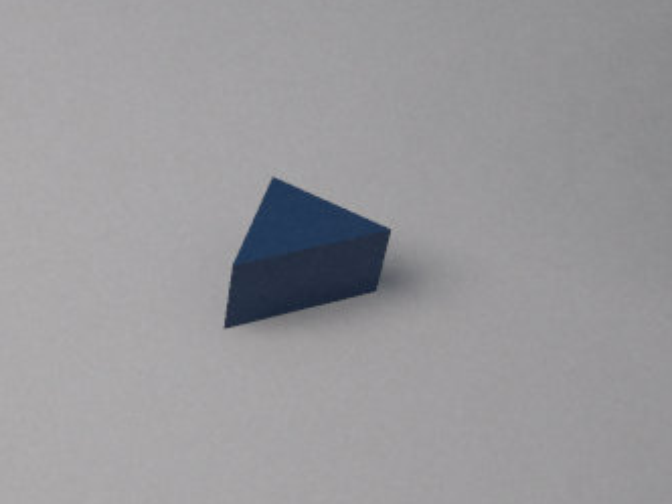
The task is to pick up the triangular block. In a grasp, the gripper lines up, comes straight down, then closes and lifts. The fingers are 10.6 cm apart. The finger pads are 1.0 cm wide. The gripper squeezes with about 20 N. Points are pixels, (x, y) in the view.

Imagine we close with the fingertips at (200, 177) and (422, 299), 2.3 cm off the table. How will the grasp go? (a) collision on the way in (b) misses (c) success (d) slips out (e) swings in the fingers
c
